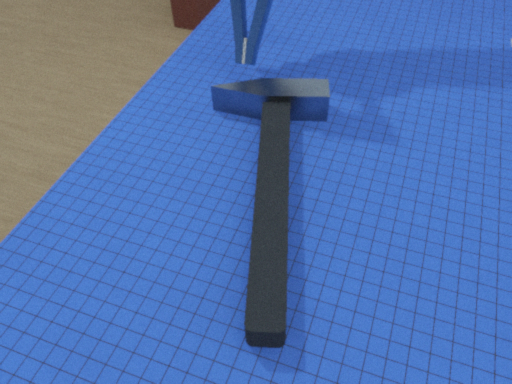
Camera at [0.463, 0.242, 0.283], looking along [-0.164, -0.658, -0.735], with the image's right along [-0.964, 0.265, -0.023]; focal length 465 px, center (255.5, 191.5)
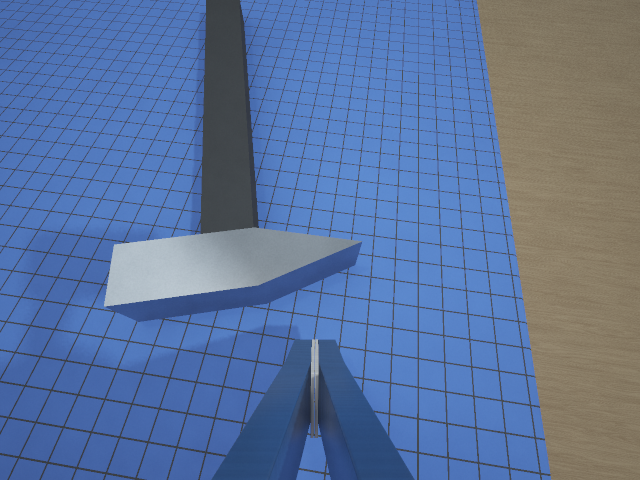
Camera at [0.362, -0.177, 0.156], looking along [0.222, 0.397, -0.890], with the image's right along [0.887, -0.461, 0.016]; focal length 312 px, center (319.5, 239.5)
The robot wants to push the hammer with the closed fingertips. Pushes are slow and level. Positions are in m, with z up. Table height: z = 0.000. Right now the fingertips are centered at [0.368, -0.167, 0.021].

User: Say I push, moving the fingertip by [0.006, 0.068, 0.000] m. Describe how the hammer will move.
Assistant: It slides, and turns counterclockwise by about 30° (seen from above).

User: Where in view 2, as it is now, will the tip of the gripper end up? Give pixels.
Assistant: [262, 229]

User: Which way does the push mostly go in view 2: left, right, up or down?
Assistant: up
